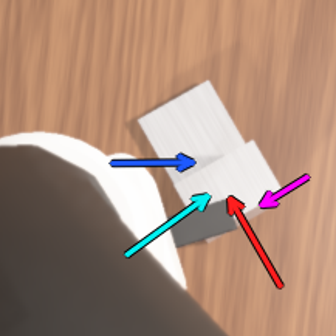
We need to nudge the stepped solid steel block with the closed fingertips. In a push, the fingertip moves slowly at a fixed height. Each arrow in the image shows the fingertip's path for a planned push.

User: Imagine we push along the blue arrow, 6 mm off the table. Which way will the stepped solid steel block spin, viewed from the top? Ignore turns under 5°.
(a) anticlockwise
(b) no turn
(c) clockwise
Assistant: c
